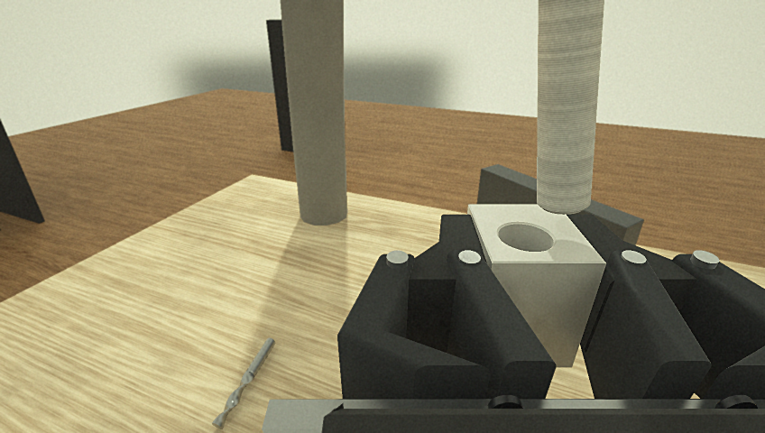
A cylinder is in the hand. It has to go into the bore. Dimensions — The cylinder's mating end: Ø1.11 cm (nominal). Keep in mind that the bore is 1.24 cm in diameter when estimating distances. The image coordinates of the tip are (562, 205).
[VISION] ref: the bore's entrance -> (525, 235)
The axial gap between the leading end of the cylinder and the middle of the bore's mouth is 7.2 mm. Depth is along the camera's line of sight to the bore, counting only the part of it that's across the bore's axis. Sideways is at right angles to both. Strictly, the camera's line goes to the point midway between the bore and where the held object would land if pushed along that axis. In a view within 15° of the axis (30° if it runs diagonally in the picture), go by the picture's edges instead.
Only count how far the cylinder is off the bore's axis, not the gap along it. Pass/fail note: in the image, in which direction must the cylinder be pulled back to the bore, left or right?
Left

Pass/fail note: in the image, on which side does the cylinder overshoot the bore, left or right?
Right

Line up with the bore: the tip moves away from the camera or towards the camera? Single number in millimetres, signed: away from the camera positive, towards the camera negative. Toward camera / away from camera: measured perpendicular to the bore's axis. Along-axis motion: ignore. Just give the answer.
-4.4

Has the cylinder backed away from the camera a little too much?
Yes

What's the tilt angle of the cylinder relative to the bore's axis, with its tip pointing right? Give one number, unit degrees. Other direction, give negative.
9.8

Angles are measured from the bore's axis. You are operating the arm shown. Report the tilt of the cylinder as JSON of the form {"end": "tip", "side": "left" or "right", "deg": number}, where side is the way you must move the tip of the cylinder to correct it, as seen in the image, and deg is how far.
{"end": "tip", "side": "left", "deg": 9.8}

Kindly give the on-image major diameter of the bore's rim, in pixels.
56 px

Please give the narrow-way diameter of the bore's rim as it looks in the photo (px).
26 px

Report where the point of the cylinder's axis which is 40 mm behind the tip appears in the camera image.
(570, 10)

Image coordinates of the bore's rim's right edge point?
(554, 241)

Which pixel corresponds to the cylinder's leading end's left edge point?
(541, 204)

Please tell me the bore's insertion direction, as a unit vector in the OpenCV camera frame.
[0.00, 0.87, 0.49]

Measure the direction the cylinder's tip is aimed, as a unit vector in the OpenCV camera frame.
[0.15, 0.90, 0.42]

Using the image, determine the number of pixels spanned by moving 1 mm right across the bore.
4.6

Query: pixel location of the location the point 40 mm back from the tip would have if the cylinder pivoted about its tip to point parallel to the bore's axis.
(611, 7)
